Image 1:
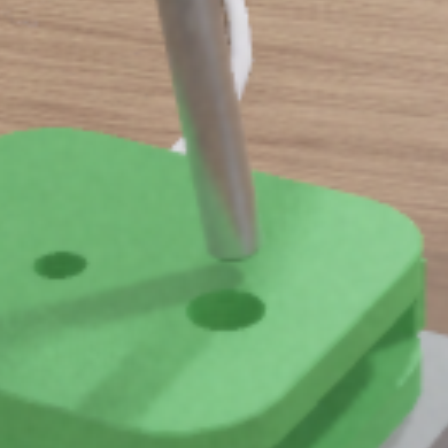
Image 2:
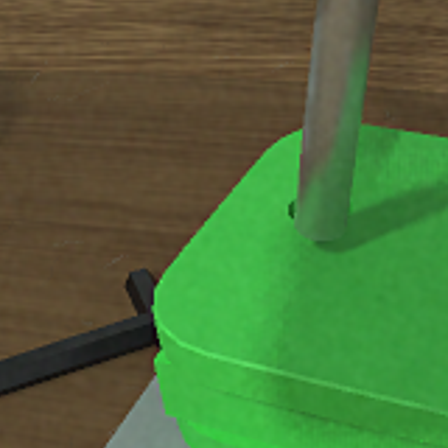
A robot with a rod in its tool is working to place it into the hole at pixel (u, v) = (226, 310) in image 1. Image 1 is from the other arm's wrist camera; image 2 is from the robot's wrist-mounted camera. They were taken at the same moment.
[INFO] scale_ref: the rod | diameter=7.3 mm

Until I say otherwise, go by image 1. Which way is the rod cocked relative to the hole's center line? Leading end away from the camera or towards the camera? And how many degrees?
5 degrees towards

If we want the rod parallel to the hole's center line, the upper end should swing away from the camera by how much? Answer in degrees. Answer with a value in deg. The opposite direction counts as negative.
-5

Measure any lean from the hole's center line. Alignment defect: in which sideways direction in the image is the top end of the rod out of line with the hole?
Left

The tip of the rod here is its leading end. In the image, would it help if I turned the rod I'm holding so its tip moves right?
No

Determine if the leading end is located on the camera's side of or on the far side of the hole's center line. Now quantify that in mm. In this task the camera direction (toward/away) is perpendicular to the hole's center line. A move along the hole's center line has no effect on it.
9.2 mm to the far side
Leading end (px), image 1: x=236, y=253
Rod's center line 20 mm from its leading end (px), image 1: x=207, y=100
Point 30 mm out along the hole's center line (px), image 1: x=210, y=78
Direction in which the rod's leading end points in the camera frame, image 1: [0.10, 0.82, 0.56]
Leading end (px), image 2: x=319, y=230
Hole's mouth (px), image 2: x=320, y=208
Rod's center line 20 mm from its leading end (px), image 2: x=334, y=106
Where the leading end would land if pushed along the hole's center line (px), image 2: x=320, y=245
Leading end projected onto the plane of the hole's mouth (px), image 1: x=237, y=271

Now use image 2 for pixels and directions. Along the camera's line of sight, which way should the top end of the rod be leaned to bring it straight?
Away from the camera

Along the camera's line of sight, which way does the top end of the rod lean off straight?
Toward the camera
